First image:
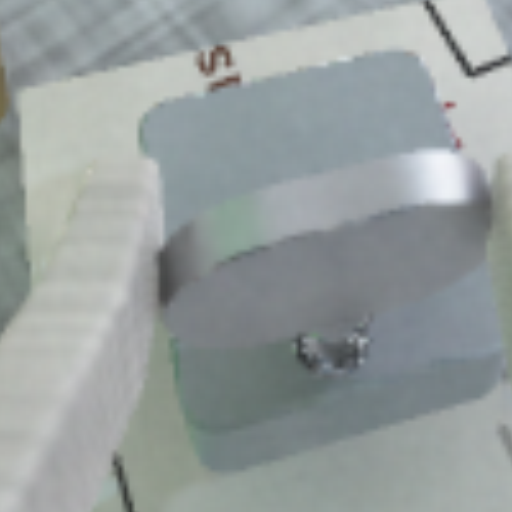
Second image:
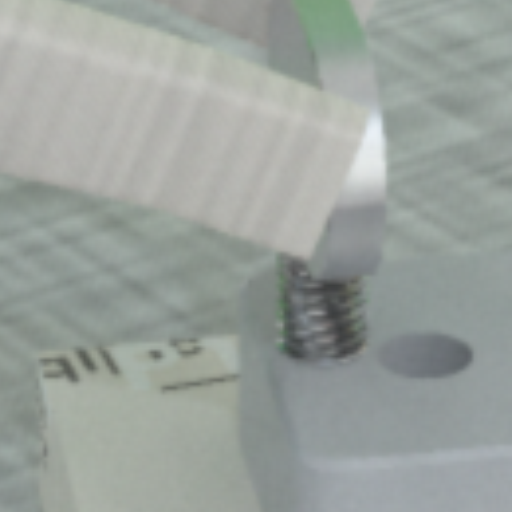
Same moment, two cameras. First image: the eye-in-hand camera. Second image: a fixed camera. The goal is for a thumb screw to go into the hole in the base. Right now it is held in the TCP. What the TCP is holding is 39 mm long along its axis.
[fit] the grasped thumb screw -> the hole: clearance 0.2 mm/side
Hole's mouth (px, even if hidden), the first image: [336, 255]
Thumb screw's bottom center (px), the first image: [331, 340]
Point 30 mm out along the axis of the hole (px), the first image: [338, 145]
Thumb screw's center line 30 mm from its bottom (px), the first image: [332, 239]
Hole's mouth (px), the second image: [425, 355]
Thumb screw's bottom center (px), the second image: [322, 347]
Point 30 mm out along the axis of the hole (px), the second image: [428, 100]
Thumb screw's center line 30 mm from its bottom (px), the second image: [324, 93]
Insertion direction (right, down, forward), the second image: [-0.02, 0.95, 0.32]
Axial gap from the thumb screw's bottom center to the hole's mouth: 0 mm
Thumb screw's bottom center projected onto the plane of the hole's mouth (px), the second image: [322, 348]
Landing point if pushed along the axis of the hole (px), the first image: [331, 340]
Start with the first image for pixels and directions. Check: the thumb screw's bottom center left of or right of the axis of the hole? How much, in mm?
0 mm
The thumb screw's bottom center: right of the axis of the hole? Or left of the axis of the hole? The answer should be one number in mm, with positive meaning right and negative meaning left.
0
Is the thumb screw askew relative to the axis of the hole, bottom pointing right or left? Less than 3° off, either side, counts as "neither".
neither
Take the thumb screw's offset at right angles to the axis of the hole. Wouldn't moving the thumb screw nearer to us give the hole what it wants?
No
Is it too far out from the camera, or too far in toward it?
Too far in toward the camera, 11 mm.
